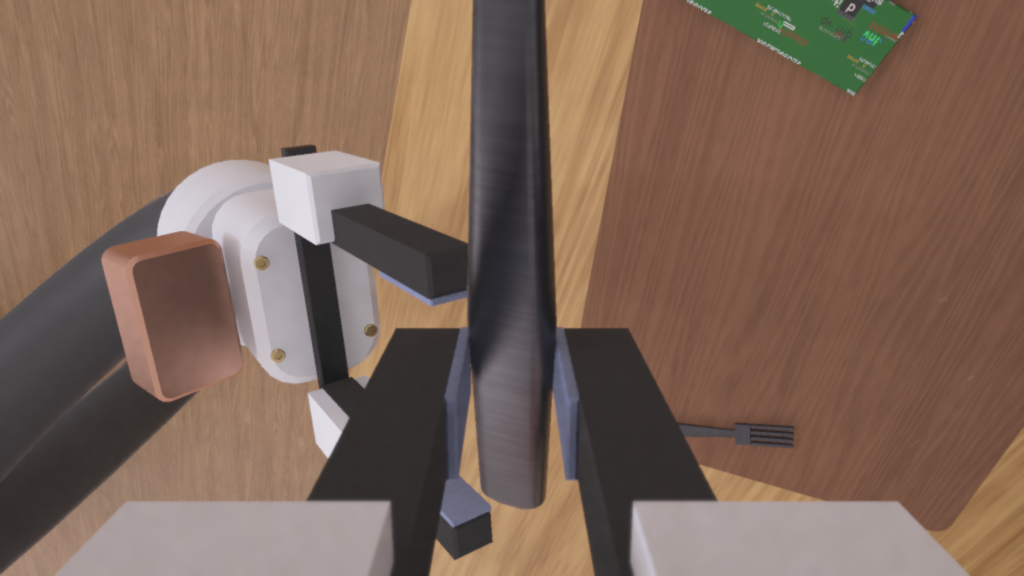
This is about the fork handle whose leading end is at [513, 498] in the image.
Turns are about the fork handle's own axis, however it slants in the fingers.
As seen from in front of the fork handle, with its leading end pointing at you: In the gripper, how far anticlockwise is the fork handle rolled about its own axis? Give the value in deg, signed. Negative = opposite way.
17
